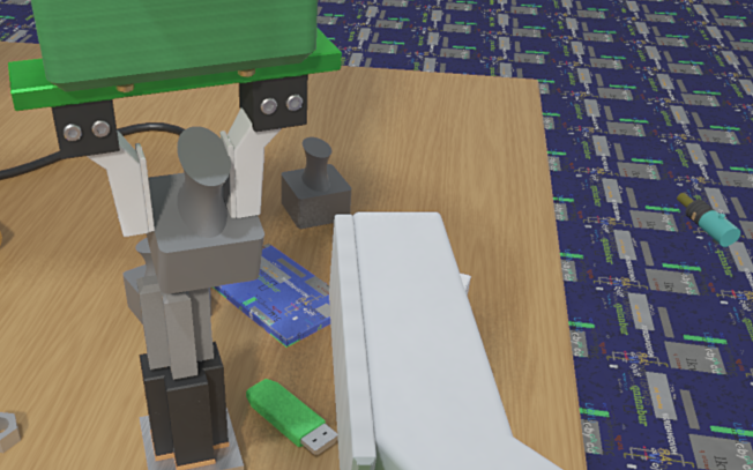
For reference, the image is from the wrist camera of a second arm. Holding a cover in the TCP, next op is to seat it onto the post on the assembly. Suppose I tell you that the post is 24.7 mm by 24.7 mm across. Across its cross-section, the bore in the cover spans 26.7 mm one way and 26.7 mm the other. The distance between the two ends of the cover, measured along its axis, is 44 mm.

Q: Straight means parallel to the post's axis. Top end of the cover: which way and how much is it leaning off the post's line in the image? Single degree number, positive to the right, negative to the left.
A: 4°
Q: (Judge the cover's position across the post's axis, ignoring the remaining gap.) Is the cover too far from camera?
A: Yes
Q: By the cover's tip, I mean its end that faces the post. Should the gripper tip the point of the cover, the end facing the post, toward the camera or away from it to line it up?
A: Toward the camera
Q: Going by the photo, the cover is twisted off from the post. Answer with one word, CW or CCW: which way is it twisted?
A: CCW
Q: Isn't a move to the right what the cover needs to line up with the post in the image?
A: No
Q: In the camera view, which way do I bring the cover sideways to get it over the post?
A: To the left
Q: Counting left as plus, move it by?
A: 11 mm
